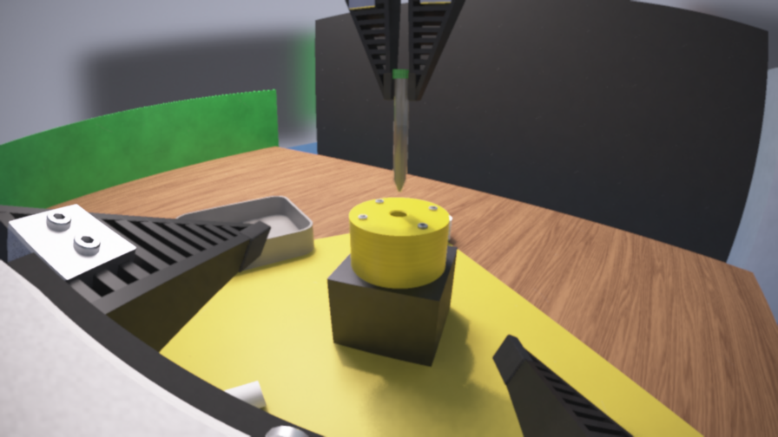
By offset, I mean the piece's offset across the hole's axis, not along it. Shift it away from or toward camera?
Toward

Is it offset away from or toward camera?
Away
